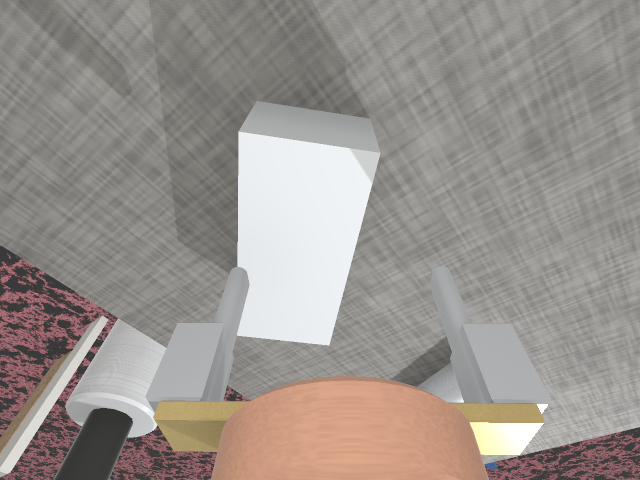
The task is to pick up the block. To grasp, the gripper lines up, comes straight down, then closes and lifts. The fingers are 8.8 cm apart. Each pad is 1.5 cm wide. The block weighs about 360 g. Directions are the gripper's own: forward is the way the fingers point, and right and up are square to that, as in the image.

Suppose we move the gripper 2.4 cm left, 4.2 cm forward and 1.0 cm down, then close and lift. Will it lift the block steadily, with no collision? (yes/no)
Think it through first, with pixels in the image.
Open fingertips: (224, 242) and (370, 241)
Their height above the table: 2.6 cm
Way in: clear.
The fingers overlap it by 2.1 cm from their tips.
Width at the pads: 6.3 cm
Once gripped, the pads press on it about 10° from head-on.
Weight: about 360 g
Center of mass: (297, 237), 0.2 cm horizontally from the middle of where it's gripped
The pads can hold that.
Answer: yes
